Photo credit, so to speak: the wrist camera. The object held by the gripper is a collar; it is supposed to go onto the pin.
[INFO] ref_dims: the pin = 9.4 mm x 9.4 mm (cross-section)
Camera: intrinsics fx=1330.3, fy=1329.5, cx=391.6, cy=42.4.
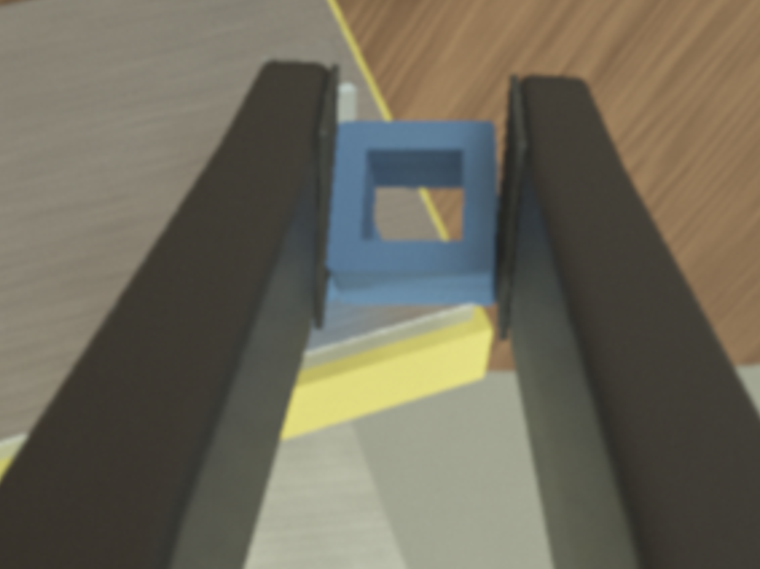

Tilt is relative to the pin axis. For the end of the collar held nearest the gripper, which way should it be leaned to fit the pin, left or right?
right
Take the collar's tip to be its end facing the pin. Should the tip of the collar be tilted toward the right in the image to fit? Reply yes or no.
no
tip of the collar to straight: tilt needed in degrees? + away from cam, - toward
-14°
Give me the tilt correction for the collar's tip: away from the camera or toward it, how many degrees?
Toward the camera, 14°
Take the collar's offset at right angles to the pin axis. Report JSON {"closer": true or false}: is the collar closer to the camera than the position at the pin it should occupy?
{"closer": true}
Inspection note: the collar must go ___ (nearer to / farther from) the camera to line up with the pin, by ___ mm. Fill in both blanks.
Farther from, 27.2 mm
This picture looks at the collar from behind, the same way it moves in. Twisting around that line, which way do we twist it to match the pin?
Counterclockwise.
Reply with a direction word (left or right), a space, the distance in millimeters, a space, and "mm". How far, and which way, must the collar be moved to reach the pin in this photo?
left 14.2 mm
